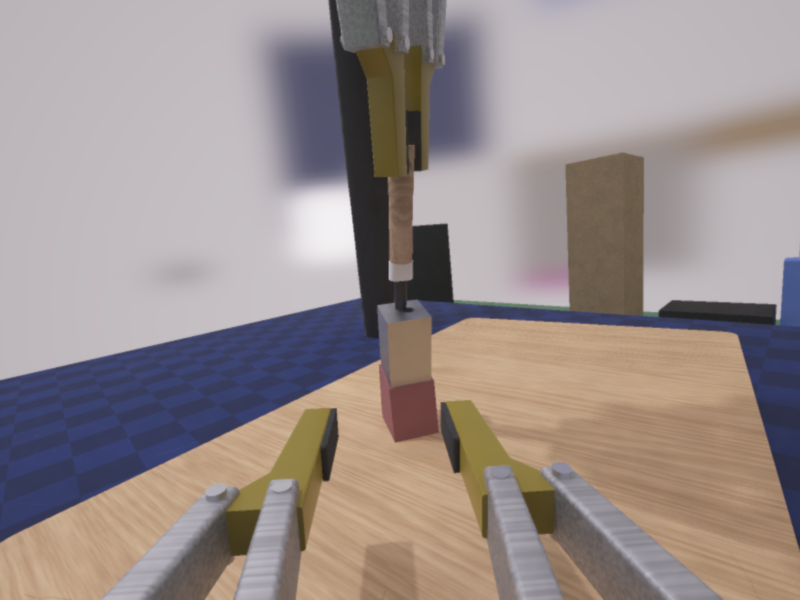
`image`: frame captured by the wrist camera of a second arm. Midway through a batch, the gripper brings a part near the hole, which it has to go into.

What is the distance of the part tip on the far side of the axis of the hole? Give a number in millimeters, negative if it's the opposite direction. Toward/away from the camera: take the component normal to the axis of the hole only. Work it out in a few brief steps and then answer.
Leading end at (400, 308), hole at (408, 309)
Gap along the axis ≈ 0.5 mm
Pushed straight in, it lands at (400, 309)
Its miss has a component of 1.2 px away from the camera
Scale that way ≈ 0.78 px/mm
Offset = 1.2 / 0.78 = 1.5 mm
Answer: 1.5
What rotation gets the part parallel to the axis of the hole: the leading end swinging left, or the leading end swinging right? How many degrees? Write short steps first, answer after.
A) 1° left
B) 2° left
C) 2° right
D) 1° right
Leading end at (400, 308)
50 mm back along its center line: (400, 214)
If it were straight, that would be at (397, 214)
The difference has a component of 3.6 px right
At about 2.06 px/mm, that's 3.6 / 2.06 = 1.7 mm
Its back end leans asin(1.7 / 50) = 2° that way, so its leading end points left
Answer: C
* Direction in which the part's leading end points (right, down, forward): [0.00, 0.92, 0.40]
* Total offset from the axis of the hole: 4.3 mm
